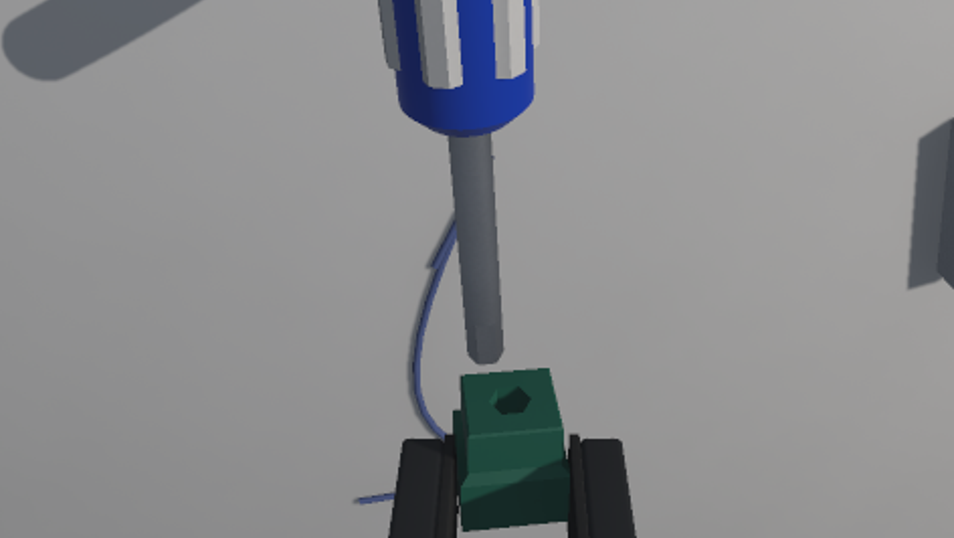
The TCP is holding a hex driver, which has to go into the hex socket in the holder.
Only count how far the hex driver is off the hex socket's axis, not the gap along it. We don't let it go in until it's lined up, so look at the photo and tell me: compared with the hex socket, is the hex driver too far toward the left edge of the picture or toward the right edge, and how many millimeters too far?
Toward the left edge, 4.3 mm
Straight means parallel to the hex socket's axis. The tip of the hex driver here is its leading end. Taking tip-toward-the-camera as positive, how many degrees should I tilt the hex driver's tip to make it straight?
2 degrees
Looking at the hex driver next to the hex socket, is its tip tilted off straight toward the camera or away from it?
Its tip is tilted off away from the camera.
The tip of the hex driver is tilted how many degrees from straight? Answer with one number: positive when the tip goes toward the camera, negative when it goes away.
-2°
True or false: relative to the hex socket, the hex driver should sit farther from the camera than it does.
False
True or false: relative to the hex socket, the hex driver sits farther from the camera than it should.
True
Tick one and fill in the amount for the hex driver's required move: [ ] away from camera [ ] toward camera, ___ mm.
Toward camera, 9.9 mm
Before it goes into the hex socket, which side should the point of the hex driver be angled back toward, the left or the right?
It should be angled back toward the left.
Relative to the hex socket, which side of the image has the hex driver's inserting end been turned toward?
Right
